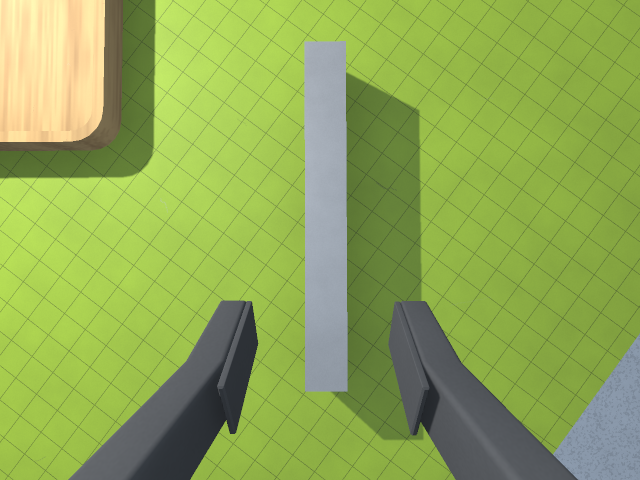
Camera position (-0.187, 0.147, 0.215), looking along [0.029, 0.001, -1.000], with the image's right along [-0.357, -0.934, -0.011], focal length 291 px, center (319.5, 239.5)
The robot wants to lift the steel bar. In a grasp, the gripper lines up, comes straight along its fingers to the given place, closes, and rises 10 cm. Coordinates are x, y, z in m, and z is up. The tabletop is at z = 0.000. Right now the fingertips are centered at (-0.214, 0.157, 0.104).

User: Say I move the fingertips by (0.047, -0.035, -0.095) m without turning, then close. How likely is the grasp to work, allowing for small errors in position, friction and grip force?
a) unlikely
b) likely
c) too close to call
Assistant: c

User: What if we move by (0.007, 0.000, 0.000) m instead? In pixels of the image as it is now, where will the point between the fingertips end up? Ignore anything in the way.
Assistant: (316, 304)

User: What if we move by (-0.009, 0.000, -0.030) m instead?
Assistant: (329, 324)
